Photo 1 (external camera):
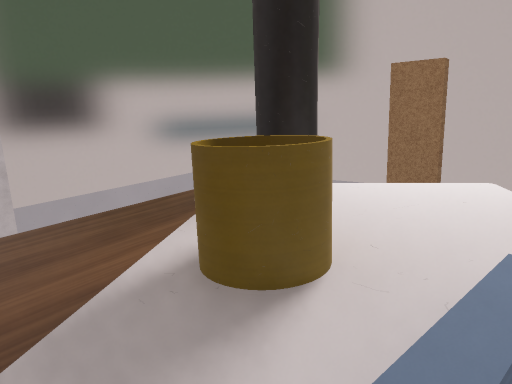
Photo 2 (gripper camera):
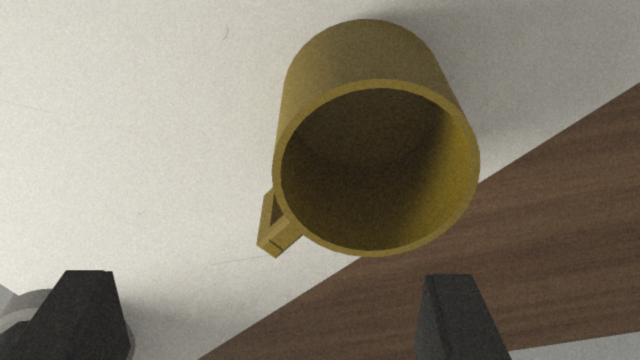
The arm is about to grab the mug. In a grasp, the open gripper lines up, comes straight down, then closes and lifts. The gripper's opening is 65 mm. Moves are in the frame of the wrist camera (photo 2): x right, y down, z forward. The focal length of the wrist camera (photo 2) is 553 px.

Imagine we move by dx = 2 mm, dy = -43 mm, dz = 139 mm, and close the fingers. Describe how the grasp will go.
It's held firmly, and lifts cleanly.
